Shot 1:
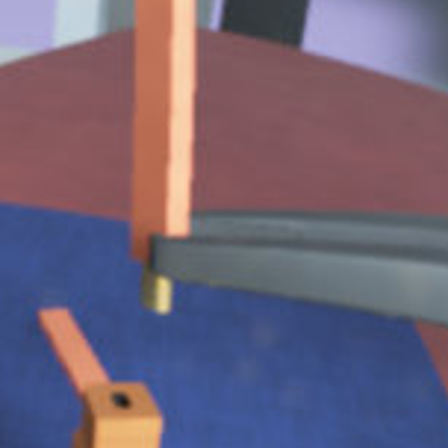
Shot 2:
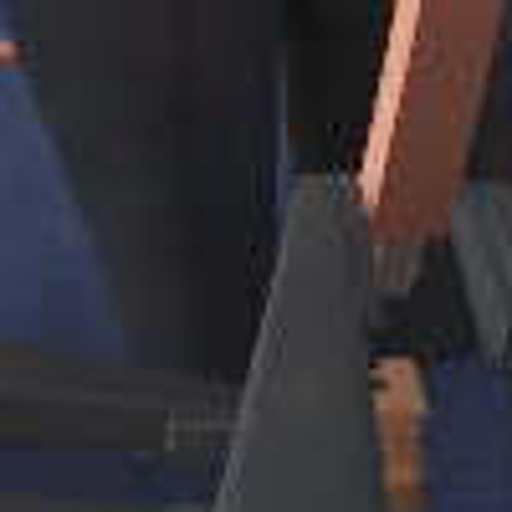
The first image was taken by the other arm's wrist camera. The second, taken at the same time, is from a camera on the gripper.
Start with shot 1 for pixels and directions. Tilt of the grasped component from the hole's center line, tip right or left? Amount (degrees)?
1 degree right
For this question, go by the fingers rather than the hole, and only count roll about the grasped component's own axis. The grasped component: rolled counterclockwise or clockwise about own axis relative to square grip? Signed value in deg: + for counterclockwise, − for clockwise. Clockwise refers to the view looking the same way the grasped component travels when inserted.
+24
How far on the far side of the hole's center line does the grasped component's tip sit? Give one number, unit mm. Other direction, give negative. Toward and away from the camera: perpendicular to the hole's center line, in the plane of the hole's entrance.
+0.9
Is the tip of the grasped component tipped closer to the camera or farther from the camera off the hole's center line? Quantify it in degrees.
4 degrees closer
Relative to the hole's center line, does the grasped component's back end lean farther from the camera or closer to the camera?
Farther
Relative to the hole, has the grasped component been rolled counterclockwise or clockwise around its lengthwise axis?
Counterclockwise
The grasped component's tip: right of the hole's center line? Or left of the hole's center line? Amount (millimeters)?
4.0 mm right
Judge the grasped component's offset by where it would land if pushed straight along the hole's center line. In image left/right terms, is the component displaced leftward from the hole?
No
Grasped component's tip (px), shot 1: (154, 307)
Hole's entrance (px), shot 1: (121, 400)
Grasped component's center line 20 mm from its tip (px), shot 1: (160, 177)
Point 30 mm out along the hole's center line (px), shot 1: (133, 214)
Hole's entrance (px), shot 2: (360, 384)
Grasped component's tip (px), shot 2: (385, 289)
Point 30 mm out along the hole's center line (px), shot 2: (398, 148)
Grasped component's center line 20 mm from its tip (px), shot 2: (426, 117)
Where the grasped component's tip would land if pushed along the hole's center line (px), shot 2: (365, 406)
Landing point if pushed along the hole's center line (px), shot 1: (146, 400)
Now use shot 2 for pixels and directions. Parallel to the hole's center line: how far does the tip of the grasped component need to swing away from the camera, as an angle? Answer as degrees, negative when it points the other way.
+1
